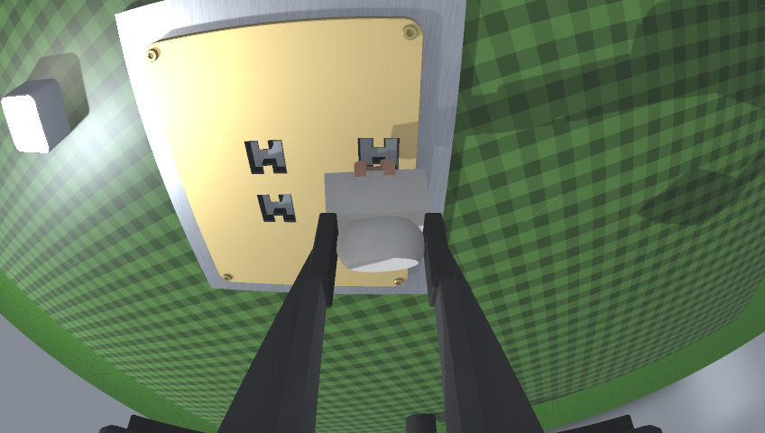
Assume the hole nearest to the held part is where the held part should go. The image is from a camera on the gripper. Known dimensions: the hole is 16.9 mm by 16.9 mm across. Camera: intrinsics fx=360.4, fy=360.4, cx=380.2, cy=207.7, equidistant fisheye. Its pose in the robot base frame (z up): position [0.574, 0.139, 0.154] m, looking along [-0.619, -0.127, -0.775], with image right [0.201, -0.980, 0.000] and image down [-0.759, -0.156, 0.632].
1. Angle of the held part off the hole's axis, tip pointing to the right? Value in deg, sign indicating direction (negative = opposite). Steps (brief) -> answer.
Tip at (373, 171)
30 mm back along its center line: (378, 225)
If it were straight, that would be at (372, 217)
The difference has a component of 6.6 px to the right
At about 2.75 px/mm, that's 6.6 / 2.75 = 2.4 mm
Its rear end leans asin(2.4 / 30) = 5° that way, so its tip points to the left
Answer: -5
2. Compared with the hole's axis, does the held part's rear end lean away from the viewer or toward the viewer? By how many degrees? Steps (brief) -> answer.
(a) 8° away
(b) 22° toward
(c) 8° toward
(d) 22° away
Tip at (373, 171)
30 mm back along its center line: (378, 225)
If it were straight, that would be at (372, 217)
The difference has a component of 9.2 px away from the viewer
At about 2.07 px/mm, that's 9.2 / 2.07 = 4.4 mm
Its rear end leans asin(4.4 / 30) = 8° that way, so its tip points toward the viewer
Answer: a
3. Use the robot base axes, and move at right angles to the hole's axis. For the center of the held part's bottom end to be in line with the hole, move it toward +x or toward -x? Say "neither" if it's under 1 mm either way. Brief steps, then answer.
Move to the right ≈ 2.0 mm, along [0.18, -0.98, 0.00]
Move away from the viewer ≈ 0.0 mm, along [-0.98, -0.18, 0.00]
x: 2.0 × 0.18 + 0.0 × -0.98 = 0.4 mm
Answer: neither
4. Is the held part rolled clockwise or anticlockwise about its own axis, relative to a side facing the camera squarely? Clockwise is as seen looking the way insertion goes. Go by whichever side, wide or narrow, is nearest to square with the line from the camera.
Clockwise
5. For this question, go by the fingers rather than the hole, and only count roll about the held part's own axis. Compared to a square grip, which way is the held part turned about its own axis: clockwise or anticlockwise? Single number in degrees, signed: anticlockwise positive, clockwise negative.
0
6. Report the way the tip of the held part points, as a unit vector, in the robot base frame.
[0.13, 0.11, -0.99]
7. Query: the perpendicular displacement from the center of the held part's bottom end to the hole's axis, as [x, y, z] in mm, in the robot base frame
[0.4, -2.0, 0.0]
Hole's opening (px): (378, 155)
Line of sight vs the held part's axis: 42°
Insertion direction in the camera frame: [0.00, -0.63, 0.77]
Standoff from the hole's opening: 12.8 mm
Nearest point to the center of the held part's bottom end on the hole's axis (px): (378, 171)
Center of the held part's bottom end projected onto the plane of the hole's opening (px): (374, 155)
